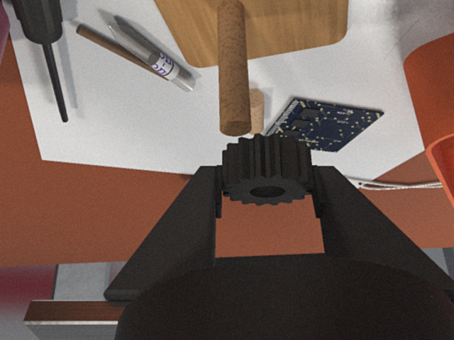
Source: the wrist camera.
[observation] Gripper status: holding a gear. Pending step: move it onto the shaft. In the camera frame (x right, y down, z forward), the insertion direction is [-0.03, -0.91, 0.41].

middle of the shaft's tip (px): (235, 129)
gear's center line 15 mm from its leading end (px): (267, 191)
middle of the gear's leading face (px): (265, 153)
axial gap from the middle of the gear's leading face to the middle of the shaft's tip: 8.0 mm
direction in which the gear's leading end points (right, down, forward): [0.00, -0.92, 0.40]
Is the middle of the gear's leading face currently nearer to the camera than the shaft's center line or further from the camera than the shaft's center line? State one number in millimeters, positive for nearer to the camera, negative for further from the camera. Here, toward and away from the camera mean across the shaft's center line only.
-5.6
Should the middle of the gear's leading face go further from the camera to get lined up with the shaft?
no
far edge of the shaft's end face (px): (236, 136)
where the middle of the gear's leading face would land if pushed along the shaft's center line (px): (264, 134)
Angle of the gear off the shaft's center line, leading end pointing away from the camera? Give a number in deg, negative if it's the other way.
-1
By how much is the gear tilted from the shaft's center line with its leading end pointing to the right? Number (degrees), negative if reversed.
2
